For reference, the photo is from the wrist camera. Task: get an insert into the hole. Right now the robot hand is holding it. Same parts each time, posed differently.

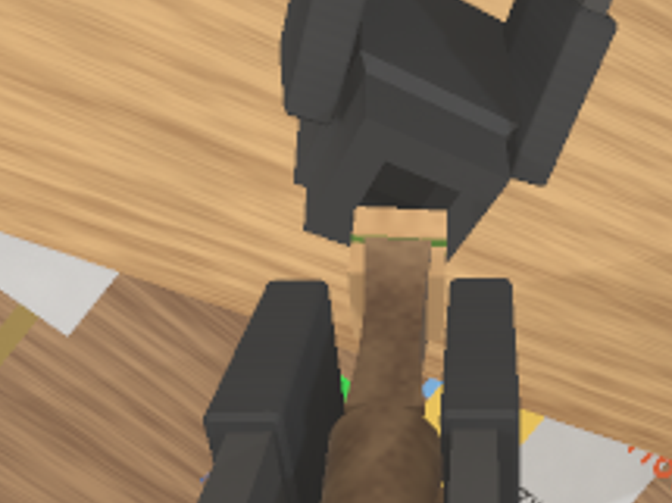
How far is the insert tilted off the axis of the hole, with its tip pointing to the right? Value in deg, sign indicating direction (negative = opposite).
+4
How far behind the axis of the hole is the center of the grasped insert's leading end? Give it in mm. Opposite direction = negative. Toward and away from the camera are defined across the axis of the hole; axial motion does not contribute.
-5
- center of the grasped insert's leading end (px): [402, 241]
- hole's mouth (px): [404, 206]
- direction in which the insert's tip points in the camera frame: [-0.01, -0.81, 0.59]
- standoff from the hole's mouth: 12 mm

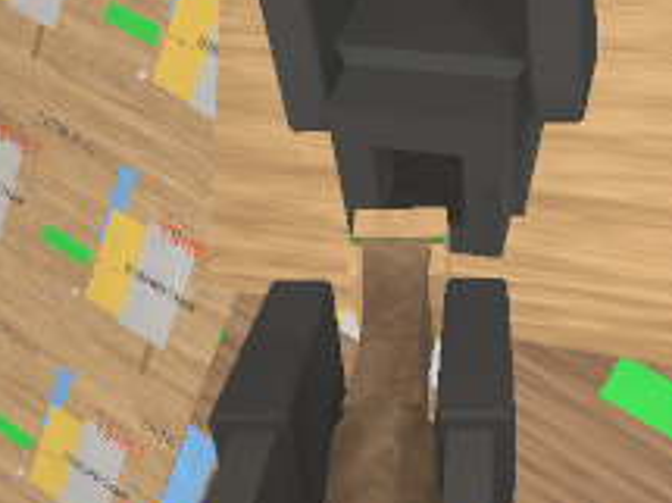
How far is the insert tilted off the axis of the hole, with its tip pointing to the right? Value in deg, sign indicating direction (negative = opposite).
-10
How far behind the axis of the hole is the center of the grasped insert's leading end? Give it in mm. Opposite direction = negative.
+2
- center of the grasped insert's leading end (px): [405, 241]
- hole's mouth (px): [419, 188]
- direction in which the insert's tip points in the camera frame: [-0.01, -0.81, 0.59]
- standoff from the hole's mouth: 8 mm

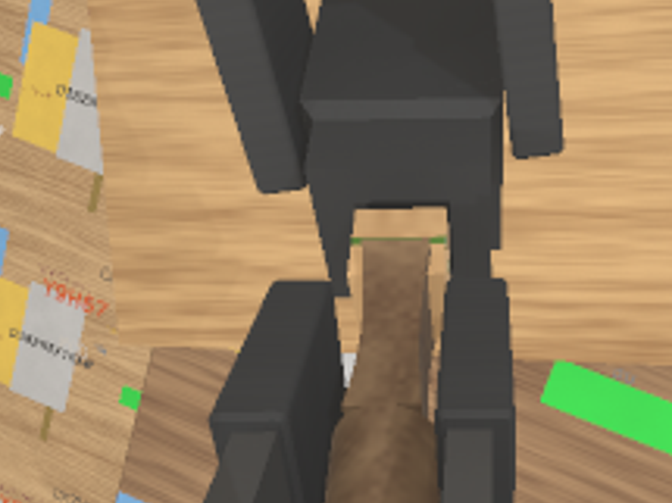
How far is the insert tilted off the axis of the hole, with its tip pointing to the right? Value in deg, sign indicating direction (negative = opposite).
0
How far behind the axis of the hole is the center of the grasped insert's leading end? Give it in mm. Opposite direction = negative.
0
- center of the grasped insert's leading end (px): [405, 241]
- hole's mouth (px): [405, 238]
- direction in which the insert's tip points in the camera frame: [-0.01, -0.81, 0.59]
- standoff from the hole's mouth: 1 mm

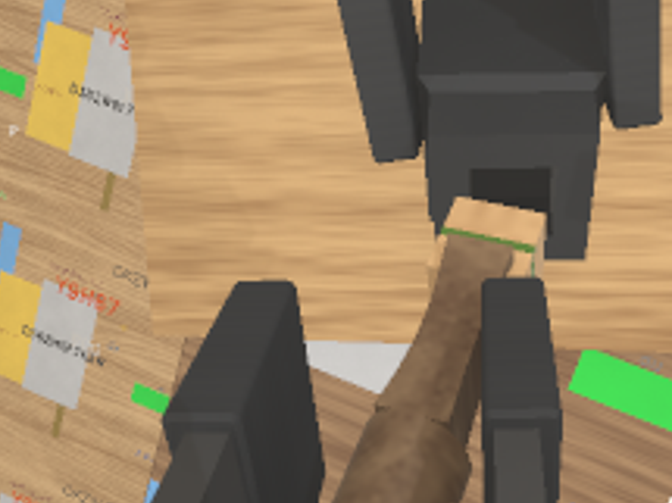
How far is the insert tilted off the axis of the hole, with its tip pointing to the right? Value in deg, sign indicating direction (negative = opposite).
+17
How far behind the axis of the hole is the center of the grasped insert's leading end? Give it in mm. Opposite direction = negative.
-4
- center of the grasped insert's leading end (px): [502, 236]
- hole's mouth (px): [512, 203]
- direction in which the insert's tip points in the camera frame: [0.29, -0.82, 0.49]
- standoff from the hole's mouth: 10 mm
